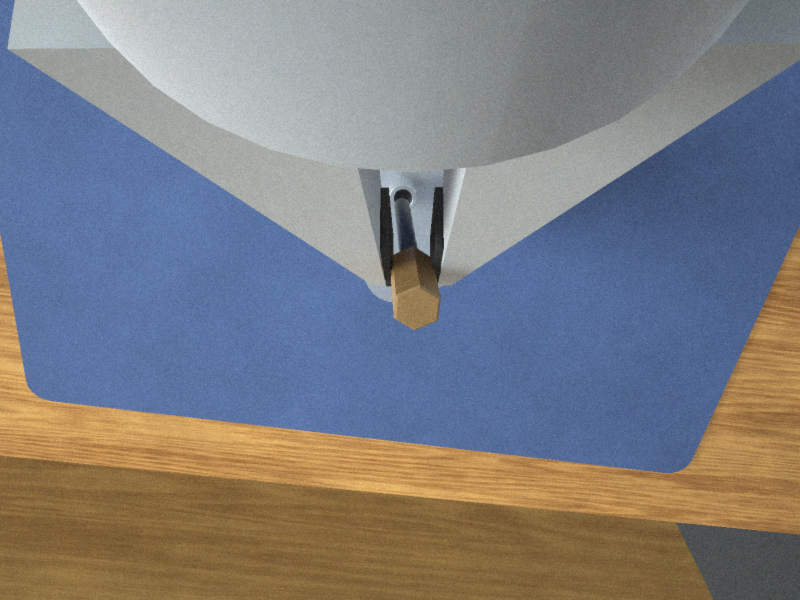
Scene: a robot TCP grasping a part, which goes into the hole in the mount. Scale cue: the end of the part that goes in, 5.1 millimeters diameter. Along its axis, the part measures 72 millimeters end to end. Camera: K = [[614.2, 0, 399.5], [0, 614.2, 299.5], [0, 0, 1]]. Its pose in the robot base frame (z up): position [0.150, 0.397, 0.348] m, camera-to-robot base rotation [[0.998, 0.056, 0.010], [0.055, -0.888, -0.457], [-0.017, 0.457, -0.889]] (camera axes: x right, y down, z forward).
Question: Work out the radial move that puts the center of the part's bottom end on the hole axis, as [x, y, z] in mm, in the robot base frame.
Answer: [0.3, 0.0, 0.0]
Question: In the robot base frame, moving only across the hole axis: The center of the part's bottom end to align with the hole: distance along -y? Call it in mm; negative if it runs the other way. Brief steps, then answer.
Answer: Move right ≈ 0.3 mm, along [1.00, 0.01, 0.00]
Move farther from the camera ≈ 0.0 mm, along [0.01, -1.00, 0.00]
y: 0.3 × 0.01 + 0.0 × -1.0 = 0.0 mm
=> 0.0
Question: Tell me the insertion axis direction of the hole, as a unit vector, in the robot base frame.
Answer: [0.00, 0.00, -1.00]
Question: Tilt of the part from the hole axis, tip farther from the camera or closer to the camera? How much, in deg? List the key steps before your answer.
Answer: Tip at (401, 205)
50 mm back along its center line: (411, 267)
If it were straight, that would be at (398, 269)
The difference has a component of 2.1 px closer to the camera
At about 3.63 px/mm, that's 2.1 / 3.63 = 0.6 mm
Its rear end leans asin(0.6 / 50) = 1° that way, so its tip points farther from the camera
=> farther, 1 deg
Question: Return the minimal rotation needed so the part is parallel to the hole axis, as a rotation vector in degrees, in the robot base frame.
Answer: [1, -4, 0]
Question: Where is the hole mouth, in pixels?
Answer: (403, 198)
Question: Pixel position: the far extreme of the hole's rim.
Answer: (402, 207)
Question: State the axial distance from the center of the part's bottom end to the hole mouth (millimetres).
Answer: 7.2 mm
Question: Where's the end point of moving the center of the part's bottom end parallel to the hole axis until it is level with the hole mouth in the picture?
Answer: (402, 198)
